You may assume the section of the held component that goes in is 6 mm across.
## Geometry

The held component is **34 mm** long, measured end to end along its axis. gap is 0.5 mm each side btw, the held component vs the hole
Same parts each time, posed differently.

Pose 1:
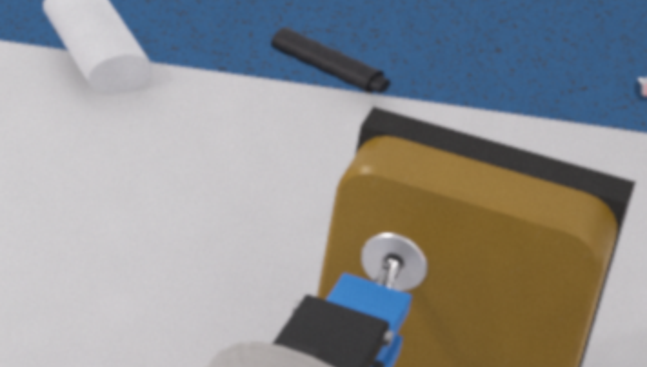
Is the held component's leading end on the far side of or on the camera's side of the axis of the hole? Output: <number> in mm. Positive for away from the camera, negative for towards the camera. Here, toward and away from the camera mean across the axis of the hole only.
+0.3
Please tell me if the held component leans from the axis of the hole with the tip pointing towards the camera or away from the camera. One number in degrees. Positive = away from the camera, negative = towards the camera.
0
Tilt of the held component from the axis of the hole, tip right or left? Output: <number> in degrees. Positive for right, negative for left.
0
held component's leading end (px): (392, 267)

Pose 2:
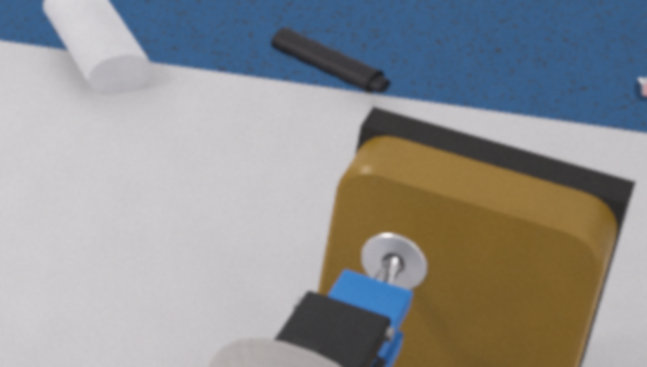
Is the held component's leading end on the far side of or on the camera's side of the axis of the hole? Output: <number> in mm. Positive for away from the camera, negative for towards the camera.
0.0
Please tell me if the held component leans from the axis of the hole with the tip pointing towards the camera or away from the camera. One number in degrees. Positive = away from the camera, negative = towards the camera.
0
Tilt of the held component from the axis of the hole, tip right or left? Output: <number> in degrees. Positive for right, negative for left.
0
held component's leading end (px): (393, 263)
